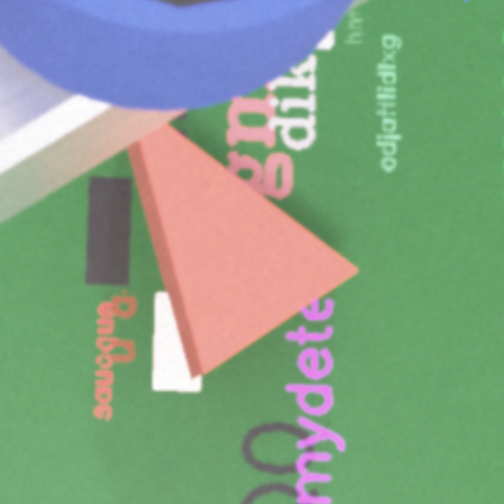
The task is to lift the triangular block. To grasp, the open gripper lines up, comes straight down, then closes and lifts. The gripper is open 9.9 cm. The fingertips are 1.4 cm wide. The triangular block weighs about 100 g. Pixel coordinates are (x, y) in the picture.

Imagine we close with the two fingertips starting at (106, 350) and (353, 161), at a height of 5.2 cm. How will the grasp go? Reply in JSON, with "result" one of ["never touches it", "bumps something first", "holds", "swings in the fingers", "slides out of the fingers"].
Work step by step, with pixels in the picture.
Way in: clear.
Between the pads: nothing. They close 1.0 cm short of it.
Answer: {"result": "never touches it"}
